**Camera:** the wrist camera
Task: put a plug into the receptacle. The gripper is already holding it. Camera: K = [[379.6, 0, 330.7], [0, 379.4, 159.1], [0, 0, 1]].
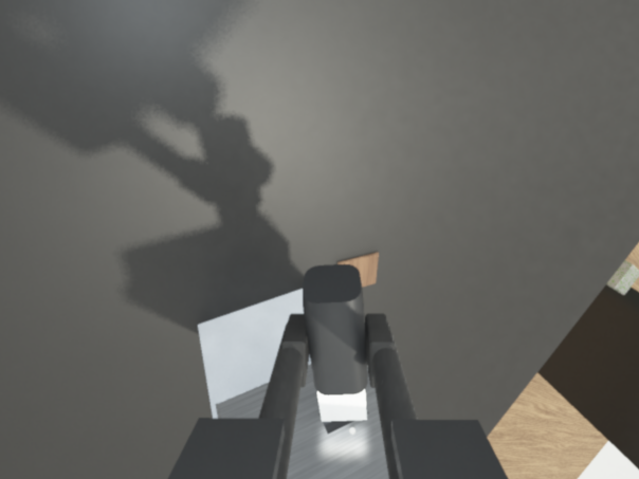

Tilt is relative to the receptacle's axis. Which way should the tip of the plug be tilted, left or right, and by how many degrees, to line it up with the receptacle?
Left, 2.3 degrees

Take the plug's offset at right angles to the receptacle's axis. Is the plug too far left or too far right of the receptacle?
right

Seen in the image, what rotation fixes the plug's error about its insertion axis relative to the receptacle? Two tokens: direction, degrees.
anticlockwise 25.1
